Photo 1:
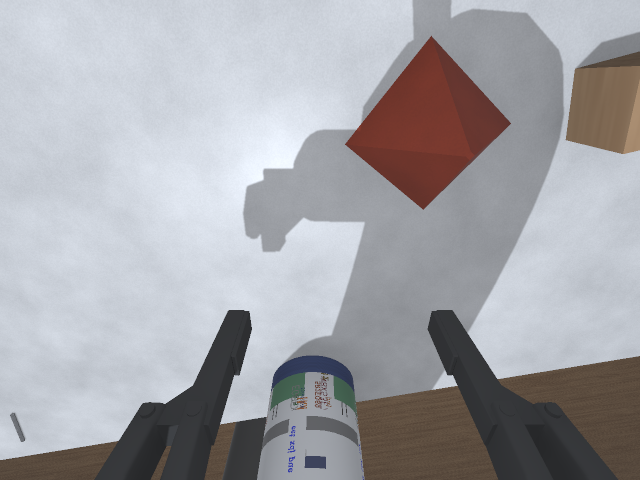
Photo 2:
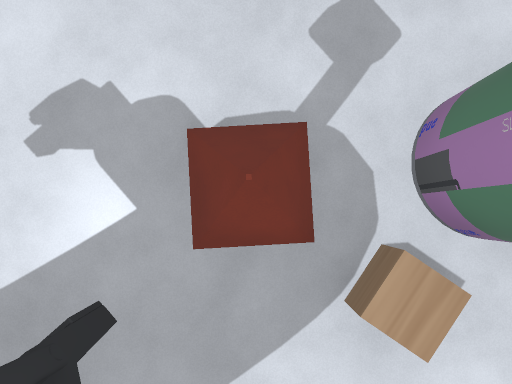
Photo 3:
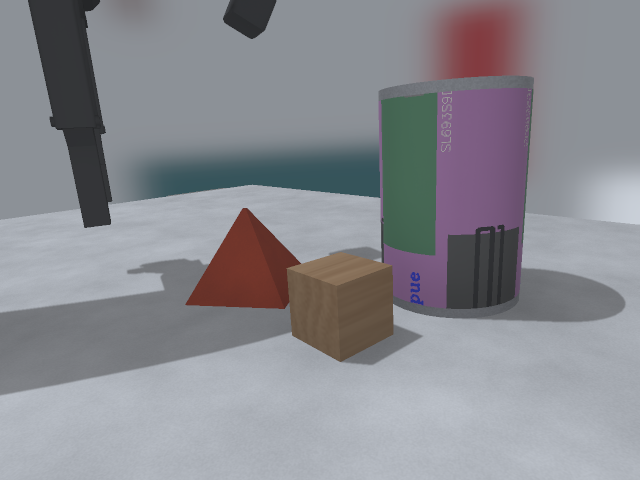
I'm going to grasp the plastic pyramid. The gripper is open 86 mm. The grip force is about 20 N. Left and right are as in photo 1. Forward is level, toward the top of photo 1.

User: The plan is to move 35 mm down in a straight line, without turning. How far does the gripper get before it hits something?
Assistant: All the way
